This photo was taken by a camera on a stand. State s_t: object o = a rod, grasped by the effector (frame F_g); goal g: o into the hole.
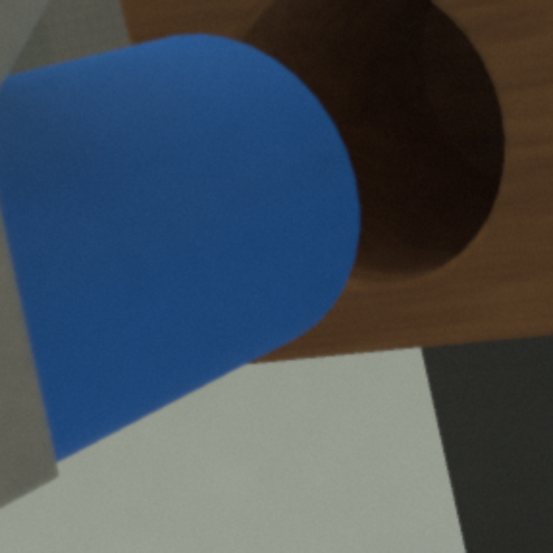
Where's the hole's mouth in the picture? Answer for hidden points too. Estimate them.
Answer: [359, 133]
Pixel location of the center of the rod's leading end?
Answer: [216, 197]
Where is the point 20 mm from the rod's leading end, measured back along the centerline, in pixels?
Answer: [99, 241]
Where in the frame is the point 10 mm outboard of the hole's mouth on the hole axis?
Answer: [316, 149]
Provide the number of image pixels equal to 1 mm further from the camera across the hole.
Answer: 8.0
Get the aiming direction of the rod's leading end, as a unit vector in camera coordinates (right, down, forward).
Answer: [0.32, -0.36, 0.88]
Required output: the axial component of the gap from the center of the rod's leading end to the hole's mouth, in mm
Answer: 28.0 mm
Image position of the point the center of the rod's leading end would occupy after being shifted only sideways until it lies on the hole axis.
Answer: [228, 181]
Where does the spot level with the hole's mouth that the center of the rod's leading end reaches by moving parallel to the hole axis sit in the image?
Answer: [347, 147]
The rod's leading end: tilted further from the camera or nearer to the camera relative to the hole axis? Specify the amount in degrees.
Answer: nearer, 1°
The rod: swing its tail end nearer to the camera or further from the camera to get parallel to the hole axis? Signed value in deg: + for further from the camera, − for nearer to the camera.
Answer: -1
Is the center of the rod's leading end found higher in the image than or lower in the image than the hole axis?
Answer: lower
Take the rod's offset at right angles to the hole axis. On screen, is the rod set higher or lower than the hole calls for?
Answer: lower
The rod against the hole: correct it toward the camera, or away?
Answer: toward the camera
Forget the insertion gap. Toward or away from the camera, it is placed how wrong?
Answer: Too far away from the camera
